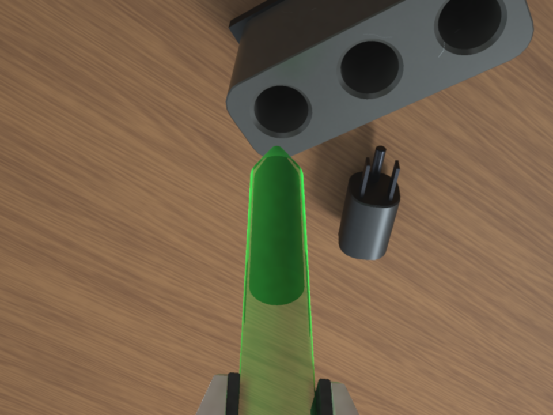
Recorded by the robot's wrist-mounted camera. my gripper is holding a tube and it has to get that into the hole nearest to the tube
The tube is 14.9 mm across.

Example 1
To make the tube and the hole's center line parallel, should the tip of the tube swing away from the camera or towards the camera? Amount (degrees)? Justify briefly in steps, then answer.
If it were straight, the tube would be seen about 35° from end-on
It's seen about 34° from end-on
Its rear end leans 35 - 34 = 1° towards the camera, so its tip points away from the camera
Final answer: towards, 1 degree
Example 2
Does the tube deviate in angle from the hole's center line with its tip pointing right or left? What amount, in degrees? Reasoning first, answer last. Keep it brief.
Tip at (276, 150)
50 mm back along its center line: (276, 271)
If it were straight, that would be at (263, 272)
The difference has a component of 12.5 px right
At about 4.27 px/mm, that's 12.5 / 4.27 = 2.9 mm
Its rear end leans asin(2.9 / 50) = 3° that way, so its tip points left
Final answer: left, 3 degrees
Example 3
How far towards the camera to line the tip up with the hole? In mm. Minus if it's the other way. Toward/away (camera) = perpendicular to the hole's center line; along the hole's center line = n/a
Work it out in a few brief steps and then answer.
Tip at (276, 150), hole at (280, 111)
Gap along the axis ≈ 25.1 mm
Pushed straight in, it lands at (281, 107)
Its miss has a component of 4.8 px towards the camera
Scale that way ≈ 2.64 px/mm
Offset = 4.8 / 2.64 = 1.8 mm
Final answer: -1.8
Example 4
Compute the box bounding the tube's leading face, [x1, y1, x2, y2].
[270, 145, 282, 156]
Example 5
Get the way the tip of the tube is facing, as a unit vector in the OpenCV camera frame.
[0.00, -0.63, 0.77]
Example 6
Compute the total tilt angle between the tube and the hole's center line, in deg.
4 degrees
